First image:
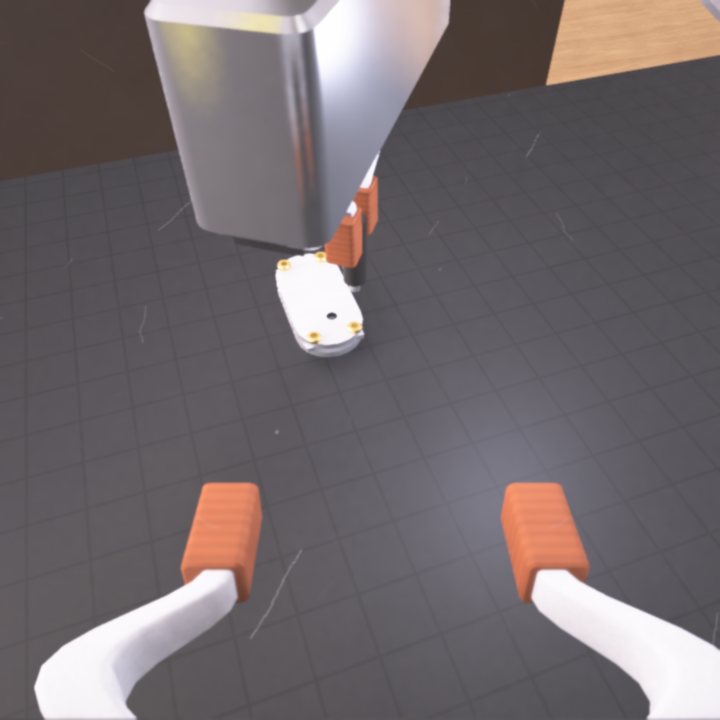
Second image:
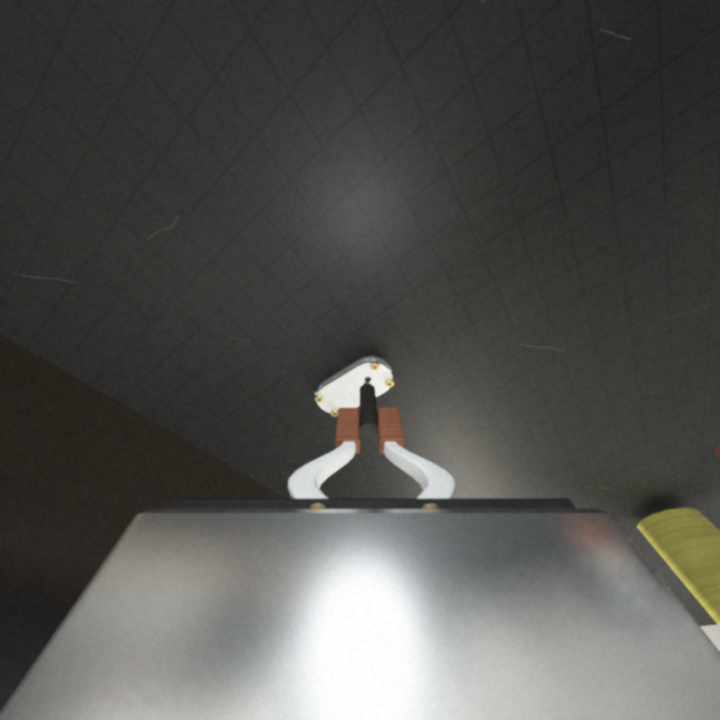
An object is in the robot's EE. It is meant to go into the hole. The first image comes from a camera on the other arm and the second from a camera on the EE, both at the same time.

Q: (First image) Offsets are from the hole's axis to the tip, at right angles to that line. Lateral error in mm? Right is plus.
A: 9 mm

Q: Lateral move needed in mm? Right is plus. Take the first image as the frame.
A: -9 mm

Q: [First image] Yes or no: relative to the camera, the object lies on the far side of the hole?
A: No
